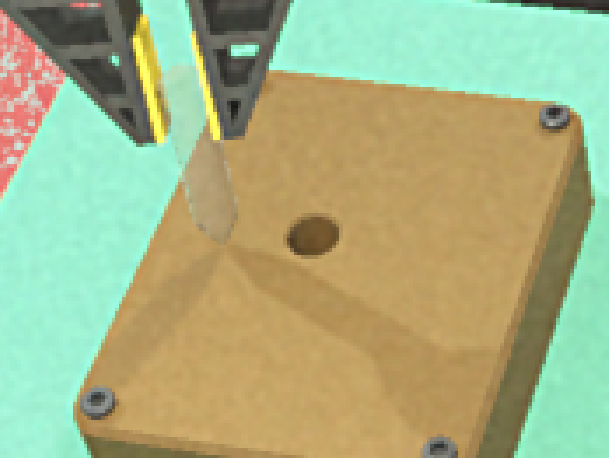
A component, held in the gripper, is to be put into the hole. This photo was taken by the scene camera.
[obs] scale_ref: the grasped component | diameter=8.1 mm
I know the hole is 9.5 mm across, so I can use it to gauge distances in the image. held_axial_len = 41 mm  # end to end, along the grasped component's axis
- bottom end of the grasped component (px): x=222, y=240
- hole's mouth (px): x=313, y=235
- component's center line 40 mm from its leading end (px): x=182, y=85
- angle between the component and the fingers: 15 degrees
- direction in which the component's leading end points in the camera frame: [0.02, 0.66, 0.75]
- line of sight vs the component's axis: 42 degrees
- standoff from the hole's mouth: 1.2 mm
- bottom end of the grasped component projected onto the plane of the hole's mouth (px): x=223, y=244
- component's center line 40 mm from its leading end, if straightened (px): x=171, y=85
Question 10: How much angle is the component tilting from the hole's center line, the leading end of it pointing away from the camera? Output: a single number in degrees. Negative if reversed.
1
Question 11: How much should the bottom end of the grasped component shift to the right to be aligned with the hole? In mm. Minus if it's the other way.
15.6
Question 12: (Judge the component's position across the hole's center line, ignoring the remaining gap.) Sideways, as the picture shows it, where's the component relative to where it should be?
Too far left
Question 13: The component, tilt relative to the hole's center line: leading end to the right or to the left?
left
